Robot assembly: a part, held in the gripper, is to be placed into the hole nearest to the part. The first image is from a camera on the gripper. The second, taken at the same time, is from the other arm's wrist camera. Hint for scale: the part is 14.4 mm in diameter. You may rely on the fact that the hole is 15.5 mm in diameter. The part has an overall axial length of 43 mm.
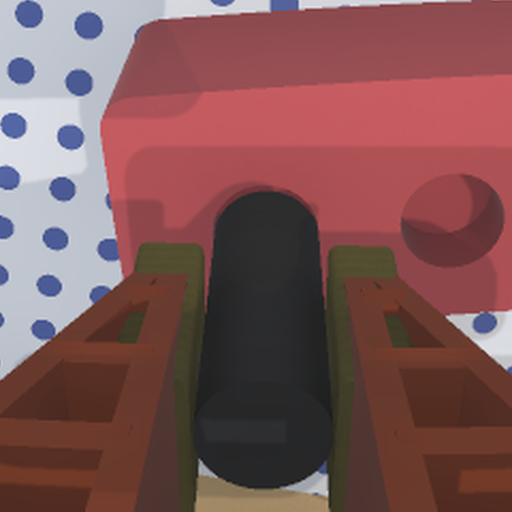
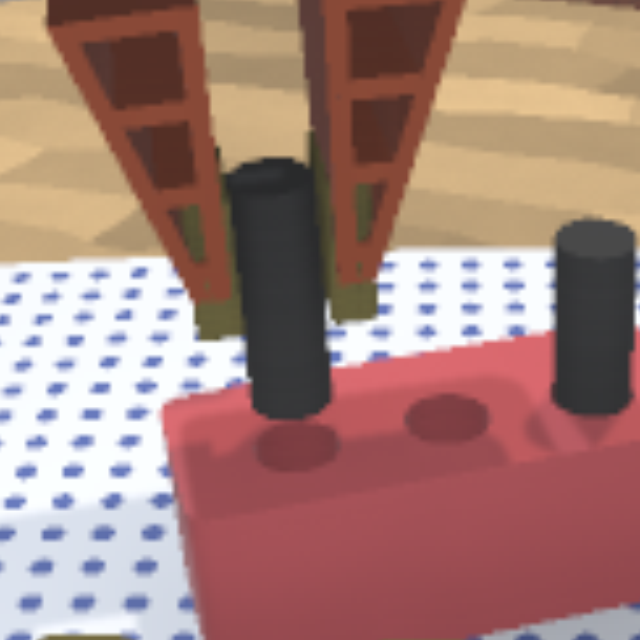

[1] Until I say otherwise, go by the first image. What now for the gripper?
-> Shift the part 0.004 m farther from the camera. Then slide it straight in.
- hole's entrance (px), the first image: [265, 233]
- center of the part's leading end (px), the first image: [266, 238]
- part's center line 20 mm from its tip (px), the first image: [265, 316]
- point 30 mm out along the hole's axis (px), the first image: [263, 350]
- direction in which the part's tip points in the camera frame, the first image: [0.00, -0.45, 0.89]
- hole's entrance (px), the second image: [296, 446]
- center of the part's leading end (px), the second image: [291, 397]
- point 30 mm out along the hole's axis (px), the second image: [282, 299]
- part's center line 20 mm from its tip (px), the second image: [281, 298]
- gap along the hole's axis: 0.008 m
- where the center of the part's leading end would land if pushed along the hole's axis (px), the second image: [295, 434]
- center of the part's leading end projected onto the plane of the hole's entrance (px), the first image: [267, 211]
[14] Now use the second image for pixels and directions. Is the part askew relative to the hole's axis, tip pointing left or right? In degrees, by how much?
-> 0°
